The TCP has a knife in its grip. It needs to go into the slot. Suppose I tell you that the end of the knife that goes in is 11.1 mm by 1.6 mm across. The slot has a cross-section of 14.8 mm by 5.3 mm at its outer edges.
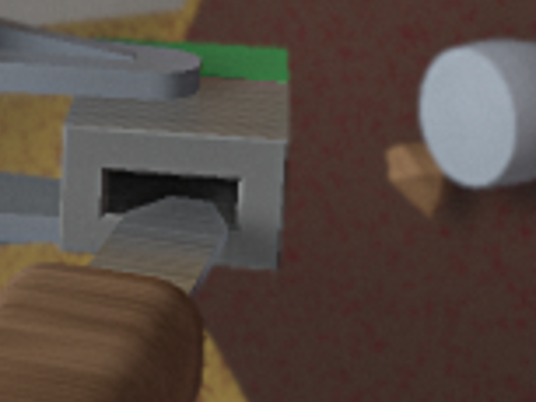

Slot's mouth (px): [171, 198]
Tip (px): [191, 202]
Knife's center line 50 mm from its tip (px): [70, 387]
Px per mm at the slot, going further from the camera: 8.2
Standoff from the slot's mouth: 0.5 mm
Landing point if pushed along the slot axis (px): [192, 200]
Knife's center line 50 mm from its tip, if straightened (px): [166, 400]
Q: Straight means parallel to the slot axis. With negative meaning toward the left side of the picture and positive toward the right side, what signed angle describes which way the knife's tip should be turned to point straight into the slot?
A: -10°
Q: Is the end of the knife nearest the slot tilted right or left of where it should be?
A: right
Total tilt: 10°
